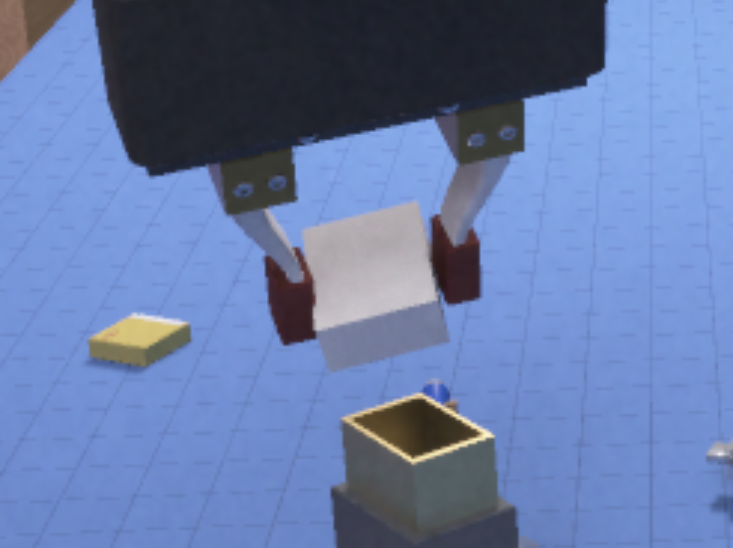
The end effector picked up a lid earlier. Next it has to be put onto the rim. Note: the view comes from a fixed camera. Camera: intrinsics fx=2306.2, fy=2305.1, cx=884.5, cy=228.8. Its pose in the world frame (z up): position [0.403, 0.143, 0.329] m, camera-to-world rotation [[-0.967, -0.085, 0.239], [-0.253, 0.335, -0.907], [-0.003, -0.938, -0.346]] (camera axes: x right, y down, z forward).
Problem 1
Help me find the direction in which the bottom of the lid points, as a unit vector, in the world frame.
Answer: [-0.01, -0.34, -0.94]

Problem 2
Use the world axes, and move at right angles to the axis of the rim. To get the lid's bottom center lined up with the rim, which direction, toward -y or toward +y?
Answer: -y

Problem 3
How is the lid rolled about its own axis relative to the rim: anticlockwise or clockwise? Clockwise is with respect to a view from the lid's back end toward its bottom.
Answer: Clockwise

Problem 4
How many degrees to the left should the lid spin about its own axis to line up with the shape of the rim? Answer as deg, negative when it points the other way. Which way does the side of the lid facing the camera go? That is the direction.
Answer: -27

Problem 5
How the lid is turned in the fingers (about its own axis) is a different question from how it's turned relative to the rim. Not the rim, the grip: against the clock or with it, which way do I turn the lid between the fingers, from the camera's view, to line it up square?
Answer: against

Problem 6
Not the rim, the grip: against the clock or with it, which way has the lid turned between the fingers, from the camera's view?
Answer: with

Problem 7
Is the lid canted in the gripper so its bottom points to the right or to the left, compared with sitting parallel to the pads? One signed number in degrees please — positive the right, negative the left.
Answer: 9

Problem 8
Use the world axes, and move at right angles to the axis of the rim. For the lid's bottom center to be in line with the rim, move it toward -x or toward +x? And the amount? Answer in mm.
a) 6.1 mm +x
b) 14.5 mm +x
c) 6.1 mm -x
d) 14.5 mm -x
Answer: c

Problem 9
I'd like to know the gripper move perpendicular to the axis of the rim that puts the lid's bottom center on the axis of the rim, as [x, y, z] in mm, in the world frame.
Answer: [-6.1, -2.3, 0.0]

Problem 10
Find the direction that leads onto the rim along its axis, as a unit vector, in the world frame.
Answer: [0.00, 0.00, -1.00]

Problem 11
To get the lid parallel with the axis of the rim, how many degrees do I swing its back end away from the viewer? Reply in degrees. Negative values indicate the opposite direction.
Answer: 17

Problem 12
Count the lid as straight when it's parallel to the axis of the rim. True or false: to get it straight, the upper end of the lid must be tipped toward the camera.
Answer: False

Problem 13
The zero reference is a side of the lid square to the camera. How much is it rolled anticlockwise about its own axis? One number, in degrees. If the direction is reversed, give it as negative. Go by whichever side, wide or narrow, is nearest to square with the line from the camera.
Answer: -5

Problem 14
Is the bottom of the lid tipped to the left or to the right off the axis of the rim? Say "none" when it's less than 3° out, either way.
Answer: Right

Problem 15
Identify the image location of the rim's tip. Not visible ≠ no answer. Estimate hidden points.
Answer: [416, 426]

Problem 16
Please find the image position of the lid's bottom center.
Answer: [381, 306]

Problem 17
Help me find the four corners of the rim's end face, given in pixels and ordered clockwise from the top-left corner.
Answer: [340, 418], [420, 392], [494, 435], [412, 463]

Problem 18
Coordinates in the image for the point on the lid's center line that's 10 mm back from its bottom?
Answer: [372, 277]

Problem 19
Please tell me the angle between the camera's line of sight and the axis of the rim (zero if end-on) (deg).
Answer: 65

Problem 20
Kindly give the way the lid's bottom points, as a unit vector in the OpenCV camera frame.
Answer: [0.10, 0.77, 0.63]

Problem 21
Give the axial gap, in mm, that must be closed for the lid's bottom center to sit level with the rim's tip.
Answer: 34.9 mm

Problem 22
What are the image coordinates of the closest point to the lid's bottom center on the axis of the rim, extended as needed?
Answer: [407, 305]

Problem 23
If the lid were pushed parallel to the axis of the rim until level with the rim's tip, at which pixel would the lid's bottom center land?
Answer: [391, 427]

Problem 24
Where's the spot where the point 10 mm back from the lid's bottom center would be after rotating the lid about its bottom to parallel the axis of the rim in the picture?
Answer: [378, 270]
